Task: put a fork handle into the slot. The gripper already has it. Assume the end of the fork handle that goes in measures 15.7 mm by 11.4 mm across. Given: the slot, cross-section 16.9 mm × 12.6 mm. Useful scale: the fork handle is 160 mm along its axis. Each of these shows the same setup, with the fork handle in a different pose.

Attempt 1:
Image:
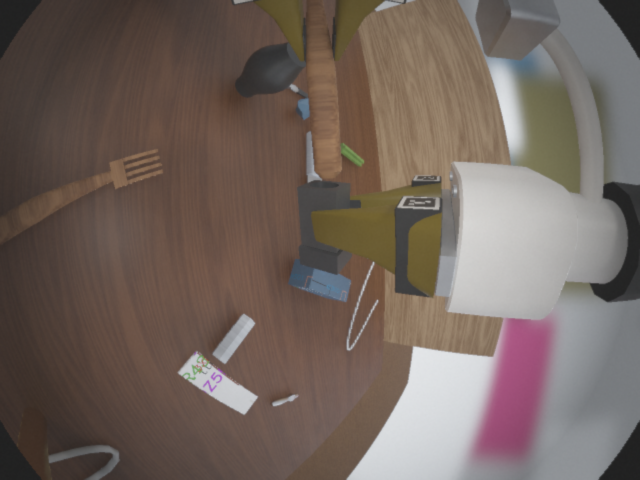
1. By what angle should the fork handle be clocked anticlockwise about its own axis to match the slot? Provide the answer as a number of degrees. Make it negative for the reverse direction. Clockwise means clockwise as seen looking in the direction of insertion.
-24.1
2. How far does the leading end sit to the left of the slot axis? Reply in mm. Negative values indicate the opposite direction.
-2.5
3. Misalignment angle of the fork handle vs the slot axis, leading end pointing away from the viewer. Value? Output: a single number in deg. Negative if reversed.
1.0
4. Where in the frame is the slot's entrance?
(324, 184)
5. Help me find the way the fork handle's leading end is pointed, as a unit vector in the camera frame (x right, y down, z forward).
[0.07, 0.87, 0.48]
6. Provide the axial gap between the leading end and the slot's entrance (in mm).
3.5

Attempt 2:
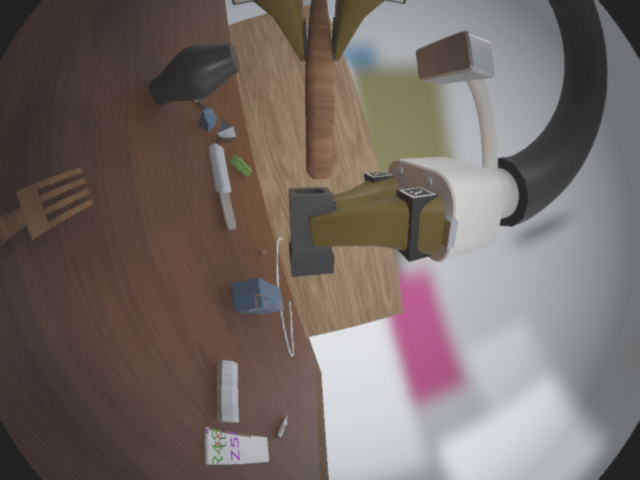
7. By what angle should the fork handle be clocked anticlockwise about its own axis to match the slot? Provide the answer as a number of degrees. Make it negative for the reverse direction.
-2.4
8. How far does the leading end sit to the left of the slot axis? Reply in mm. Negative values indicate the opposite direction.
-5.9
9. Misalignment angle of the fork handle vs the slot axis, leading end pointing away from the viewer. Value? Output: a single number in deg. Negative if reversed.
0.7
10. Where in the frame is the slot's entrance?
(309, 191)
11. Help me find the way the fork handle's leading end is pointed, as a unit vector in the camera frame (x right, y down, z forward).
[0.01, 0.89, 0.46]
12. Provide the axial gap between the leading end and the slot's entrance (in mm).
7.8

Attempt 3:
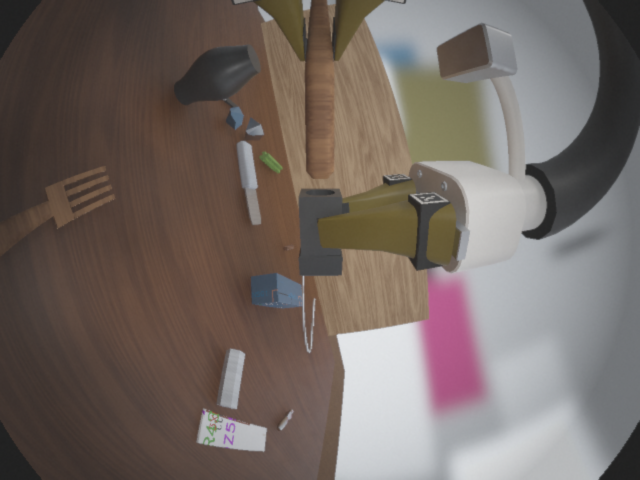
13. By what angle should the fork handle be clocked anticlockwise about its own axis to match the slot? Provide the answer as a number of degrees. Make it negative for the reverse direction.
0.0
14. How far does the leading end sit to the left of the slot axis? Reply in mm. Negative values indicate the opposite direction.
0.0
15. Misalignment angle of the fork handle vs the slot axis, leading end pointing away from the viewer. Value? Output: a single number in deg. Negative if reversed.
0.0
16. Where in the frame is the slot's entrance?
(320, 192)
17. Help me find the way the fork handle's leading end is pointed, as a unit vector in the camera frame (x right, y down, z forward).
[0.01, 0.89, 0.46]
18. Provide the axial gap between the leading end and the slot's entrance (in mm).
8.5

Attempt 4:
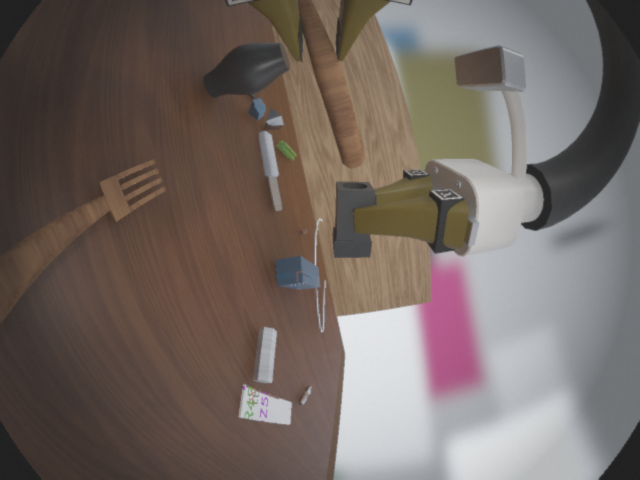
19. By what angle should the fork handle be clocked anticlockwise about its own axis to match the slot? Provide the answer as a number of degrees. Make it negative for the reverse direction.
-5.7
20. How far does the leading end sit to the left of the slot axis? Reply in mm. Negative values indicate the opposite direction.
0.4
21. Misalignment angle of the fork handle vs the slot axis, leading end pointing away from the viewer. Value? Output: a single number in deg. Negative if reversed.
14.7
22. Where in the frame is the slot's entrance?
(354, 185)
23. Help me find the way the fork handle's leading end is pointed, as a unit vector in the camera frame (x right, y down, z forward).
[0.30, 0.69, 0.66]
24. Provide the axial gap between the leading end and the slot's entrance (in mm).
13.6

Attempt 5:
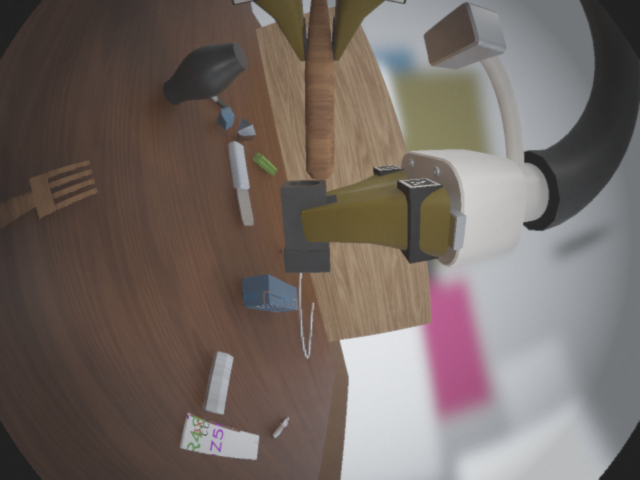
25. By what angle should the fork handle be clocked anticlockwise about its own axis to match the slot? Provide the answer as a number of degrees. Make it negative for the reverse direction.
0.0
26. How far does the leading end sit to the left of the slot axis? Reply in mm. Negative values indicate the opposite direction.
-8.9
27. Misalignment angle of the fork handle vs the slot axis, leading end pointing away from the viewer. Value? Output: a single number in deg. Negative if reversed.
1.8
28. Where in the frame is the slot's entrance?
(304, 183)
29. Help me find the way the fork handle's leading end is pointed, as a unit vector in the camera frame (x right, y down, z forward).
[0.01, 0.89, 0.46]
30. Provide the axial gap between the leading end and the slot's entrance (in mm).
1.8

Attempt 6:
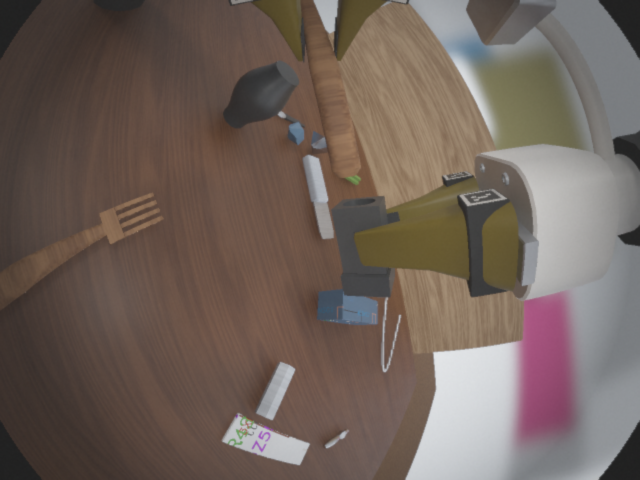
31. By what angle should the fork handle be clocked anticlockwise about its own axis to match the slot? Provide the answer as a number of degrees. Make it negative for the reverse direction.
-22.6
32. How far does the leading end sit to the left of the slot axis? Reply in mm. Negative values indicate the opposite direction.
3.3
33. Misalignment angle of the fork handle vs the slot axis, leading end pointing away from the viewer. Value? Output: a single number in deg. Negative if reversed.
0.0
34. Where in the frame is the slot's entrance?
(359, 202)
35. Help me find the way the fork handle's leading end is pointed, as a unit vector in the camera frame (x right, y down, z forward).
[0.21, 0.91, 0.36]
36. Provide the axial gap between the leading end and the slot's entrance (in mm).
12.7

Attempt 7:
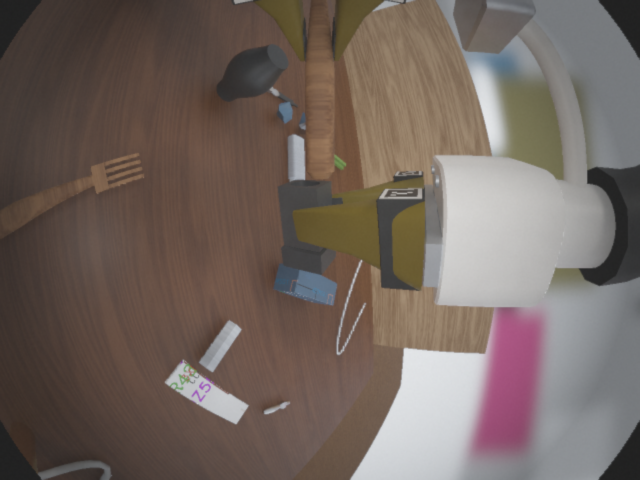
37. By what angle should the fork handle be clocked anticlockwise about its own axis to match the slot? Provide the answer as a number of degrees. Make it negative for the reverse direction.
-18.1
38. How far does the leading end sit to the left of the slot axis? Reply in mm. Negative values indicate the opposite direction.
-8.6
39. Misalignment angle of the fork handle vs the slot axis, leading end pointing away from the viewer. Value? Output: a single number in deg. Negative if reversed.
0.8
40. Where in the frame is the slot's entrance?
(305, 183)
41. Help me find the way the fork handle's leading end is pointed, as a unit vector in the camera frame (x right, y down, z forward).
[0.01, 0.89, 0.46]
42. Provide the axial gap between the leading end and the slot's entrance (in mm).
2.2

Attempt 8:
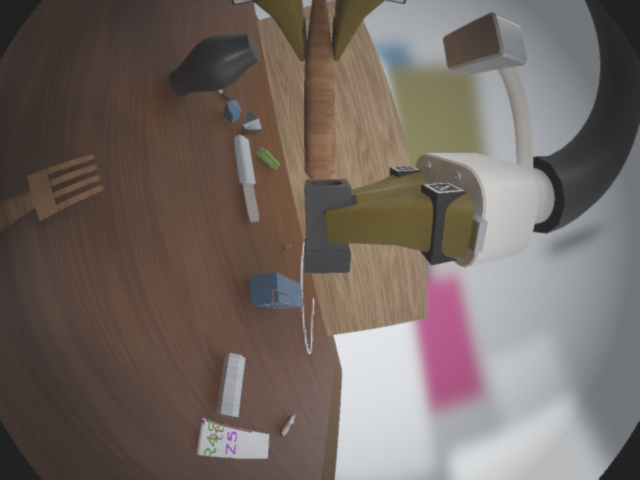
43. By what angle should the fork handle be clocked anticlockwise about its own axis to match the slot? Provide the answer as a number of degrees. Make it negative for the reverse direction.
1.4
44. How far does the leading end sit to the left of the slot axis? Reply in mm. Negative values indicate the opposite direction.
3.6
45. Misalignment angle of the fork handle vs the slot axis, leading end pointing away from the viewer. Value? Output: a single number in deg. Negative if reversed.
-9.6
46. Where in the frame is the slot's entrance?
(326, 182)
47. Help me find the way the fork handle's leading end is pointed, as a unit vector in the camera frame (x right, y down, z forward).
[0.00, 0.95, 0.30]
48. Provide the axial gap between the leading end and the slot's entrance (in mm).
3.2
